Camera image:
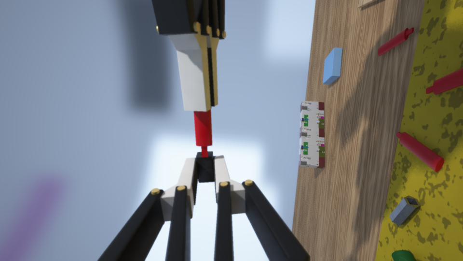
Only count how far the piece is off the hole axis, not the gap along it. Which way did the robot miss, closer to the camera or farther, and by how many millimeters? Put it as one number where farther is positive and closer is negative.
-5.7 mm
